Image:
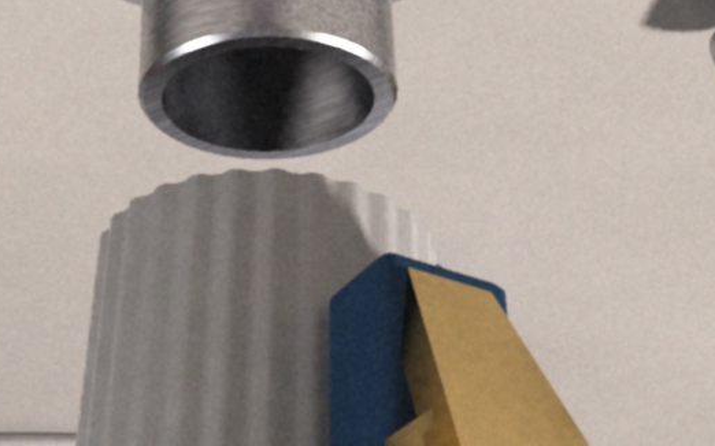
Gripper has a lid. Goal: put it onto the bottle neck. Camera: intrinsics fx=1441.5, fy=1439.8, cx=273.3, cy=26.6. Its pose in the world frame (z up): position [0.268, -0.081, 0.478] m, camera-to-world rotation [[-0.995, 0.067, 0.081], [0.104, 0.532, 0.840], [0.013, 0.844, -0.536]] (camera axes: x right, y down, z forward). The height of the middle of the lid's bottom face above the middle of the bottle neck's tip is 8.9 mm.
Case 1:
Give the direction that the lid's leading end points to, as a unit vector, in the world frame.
[-0.02, 0.13, -0.99]

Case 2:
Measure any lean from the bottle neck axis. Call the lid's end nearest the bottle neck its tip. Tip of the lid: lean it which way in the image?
Left

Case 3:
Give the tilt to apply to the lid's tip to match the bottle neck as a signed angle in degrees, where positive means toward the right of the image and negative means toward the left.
-2.0°

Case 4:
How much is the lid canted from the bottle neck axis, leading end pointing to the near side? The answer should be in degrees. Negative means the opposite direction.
-7.1

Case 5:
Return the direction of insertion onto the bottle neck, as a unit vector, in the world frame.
[0.00, 0.00, -1.00]

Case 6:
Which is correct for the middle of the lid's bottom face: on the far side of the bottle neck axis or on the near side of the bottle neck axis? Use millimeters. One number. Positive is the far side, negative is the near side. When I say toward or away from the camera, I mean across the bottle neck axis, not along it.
5.6

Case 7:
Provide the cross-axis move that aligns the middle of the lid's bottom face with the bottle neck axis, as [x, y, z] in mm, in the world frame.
[-0.8, -5.5, 0.0]

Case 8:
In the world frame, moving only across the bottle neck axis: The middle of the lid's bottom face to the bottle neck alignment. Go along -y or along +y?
-y

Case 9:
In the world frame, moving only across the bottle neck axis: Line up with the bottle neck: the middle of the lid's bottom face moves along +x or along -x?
-x
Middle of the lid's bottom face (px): (266, 262)
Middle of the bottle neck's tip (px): (268, 102)
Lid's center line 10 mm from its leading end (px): (262, 406)
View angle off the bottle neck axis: 60.5°
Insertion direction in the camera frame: [-0.01, -0.84, 0.54]
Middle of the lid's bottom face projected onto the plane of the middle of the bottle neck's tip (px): (265, 142)
